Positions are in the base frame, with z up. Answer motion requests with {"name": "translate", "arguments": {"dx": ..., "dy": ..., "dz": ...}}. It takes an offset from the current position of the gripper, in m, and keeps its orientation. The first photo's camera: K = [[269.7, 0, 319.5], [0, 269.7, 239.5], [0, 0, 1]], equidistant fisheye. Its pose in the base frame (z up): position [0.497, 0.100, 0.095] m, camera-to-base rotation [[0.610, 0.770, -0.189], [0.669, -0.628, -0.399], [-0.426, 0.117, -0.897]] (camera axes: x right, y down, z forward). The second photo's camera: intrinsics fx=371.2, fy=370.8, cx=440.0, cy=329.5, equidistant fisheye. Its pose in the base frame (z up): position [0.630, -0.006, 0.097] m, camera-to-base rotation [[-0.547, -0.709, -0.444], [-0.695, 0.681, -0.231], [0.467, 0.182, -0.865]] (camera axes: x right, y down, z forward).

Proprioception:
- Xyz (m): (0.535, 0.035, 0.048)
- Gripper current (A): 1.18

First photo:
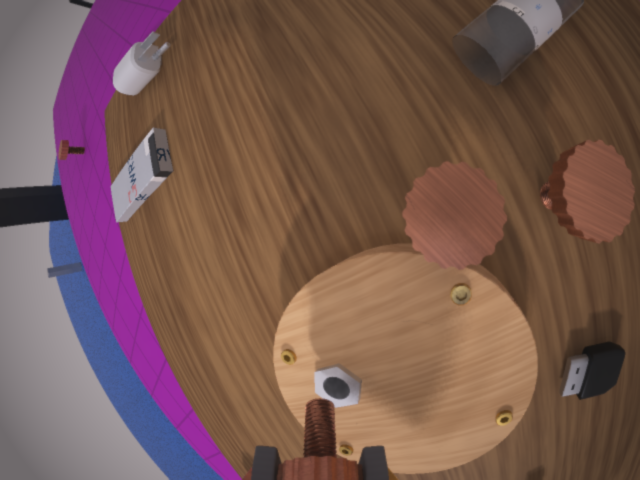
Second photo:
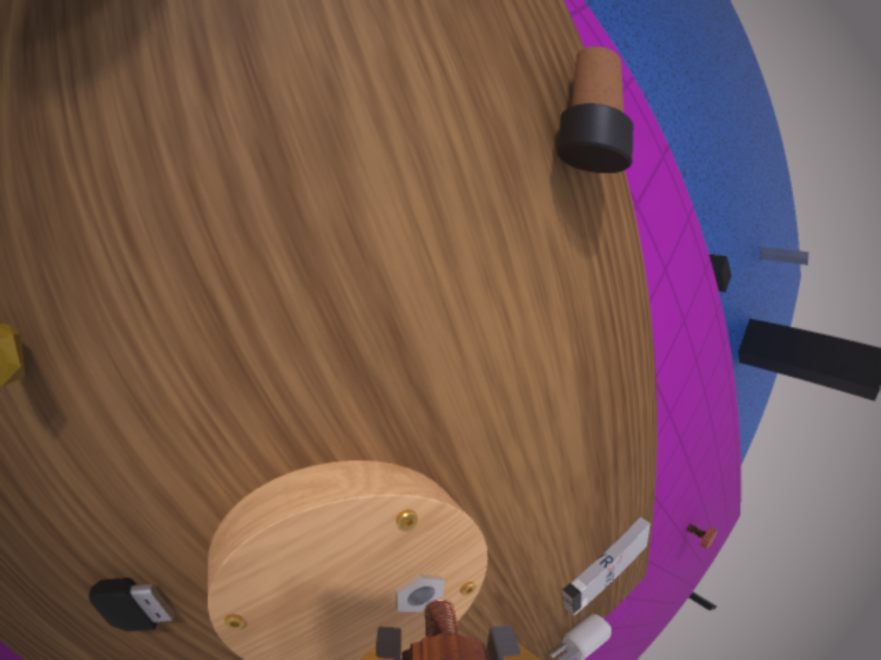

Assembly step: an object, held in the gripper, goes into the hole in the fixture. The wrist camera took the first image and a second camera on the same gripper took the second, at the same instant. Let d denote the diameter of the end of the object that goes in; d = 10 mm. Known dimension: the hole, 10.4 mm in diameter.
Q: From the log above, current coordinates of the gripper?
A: (0.535, 0.035, 0.048)
